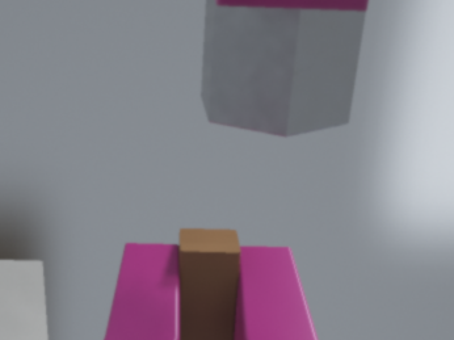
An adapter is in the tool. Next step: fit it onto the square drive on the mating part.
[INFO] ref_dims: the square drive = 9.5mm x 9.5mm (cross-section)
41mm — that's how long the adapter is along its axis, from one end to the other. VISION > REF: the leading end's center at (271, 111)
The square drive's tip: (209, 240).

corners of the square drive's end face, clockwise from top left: (179, 228), (236, 229), (241, 252), (180, 251)
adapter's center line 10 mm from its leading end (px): (279, 34)
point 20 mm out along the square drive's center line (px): (216, 116)
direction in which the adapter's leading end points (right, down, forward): [-0.04, 0.85, 0.52]
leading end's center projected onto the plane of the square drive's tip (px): (257, 269)
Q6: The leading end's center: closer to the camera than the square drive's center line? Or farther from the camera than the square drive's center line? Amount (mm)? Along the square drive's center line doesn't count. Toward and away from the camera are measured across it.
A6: closer, 10.0 mm
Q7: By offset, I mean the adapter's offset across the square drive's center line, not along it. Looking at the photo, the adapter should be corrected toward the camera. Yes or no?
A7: No
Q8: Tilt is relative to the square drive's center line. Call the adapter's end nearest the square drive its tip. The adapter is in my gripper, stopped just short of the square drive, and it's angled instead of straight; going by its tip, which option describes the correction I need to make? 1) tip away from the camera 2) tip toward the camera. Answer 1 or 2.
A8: 2
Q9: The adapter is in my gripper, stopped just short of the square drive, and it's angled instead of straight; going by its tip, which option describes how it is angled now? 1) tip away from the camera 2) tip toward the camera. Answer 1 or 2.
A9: 1
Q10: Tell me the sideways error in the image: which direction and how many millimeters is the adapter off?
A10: Right, 7.8 mm
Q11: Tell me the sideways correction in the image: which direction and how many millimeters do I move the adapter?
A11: Left, 7.8 mm
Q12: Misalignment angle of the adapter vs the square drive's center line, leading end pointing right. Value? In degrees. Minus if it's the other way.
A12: -0.5
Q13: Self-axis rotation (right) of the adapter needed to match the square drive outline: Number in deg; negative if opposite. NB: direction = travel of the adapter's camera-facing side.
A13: 27.0
